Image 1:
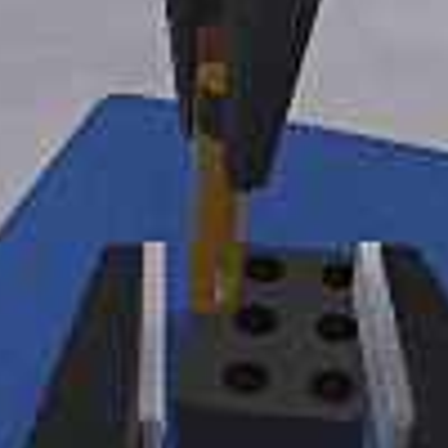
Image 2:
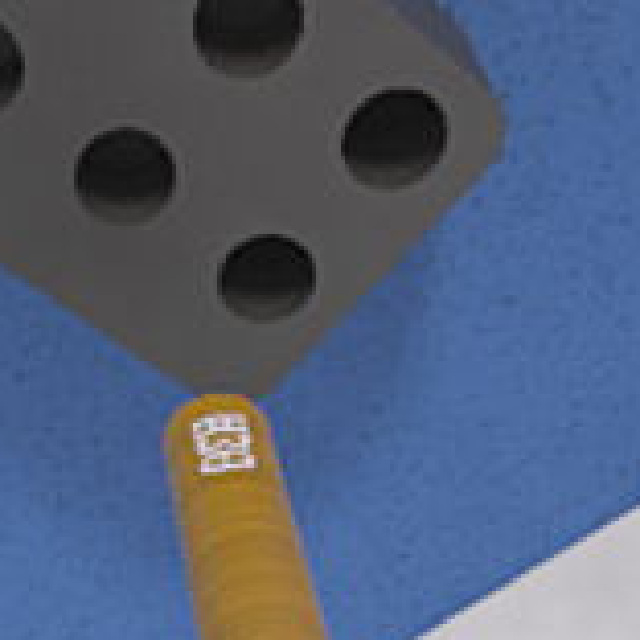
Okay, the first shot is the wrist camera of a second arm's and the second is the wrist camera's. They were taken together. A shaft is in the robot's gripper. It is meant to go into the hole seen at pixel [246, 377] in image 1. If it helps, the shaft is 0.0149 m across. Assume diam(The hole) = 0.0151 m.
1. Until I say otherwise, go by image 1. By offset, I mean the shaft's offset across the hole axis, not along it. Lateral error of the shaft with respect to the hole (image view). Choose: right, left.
Left
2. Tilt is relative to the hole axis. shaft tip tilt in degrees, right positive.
-3
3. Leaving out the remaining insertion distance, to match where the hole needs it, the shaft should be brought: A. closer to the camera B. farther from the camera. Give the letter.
A
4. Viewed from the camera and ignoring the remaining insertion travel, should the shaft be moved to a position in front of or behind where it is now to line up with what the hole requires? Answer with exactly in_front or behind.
in_front
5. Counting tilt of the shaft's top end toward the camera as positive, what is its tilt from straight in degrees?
4°
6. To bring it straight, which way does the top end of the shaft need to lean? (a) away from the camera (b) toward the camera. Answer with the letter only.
a
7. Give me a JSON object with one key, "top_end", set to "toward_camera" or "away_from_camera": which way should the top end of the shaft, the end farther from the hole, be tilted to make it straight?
{"top_end": "away_from_camera"}
